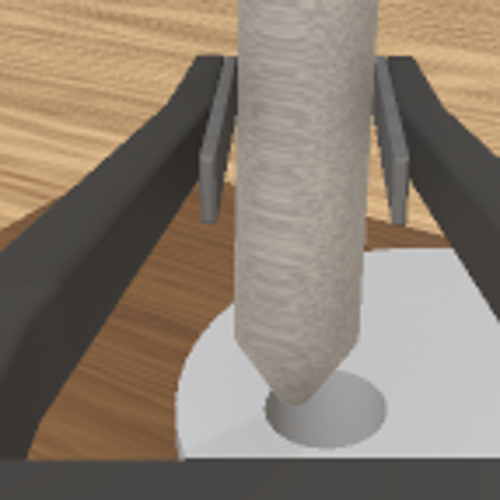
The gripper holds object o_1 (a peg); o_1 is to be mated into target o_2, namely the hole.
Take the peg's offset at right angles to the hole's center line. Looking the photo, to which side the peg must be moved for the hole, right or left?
Right
